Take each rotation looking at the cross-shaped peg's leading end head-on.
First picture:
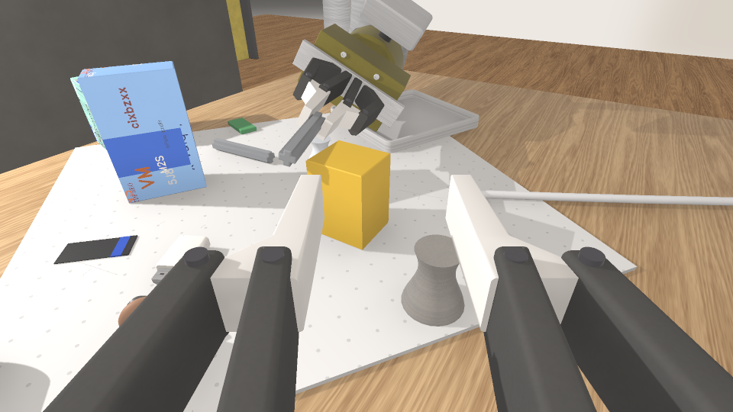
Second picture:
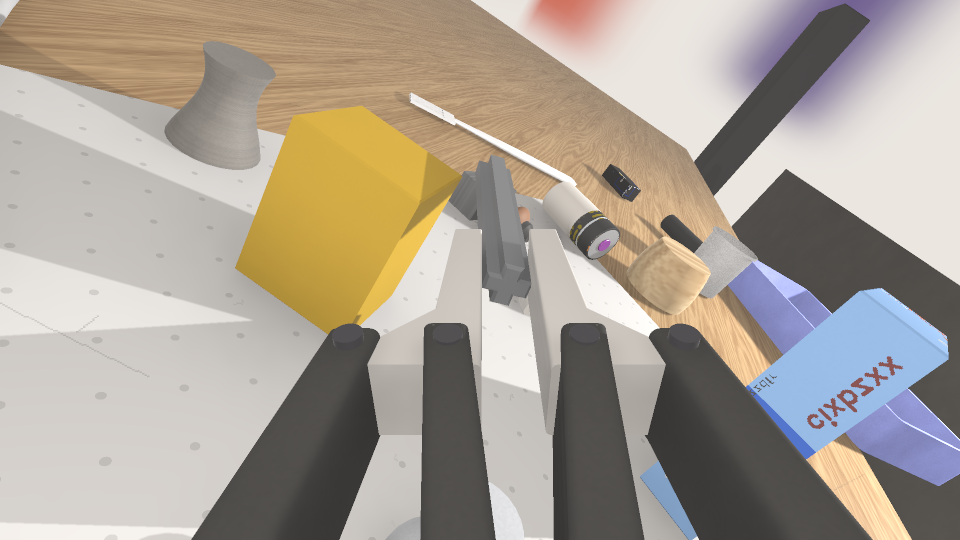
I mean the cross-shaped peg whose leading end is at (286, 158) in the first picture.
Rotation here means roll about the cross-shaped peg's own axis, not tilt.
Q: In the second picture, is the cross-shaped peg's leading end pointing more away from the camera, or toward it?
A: Away

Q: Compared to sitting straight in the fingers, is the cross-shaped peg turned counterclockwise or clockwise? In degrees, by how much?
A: Counterclockwise, 18°

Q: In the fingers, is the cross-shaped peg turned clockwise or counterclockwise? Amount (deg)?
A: Counterclockwise, 18°
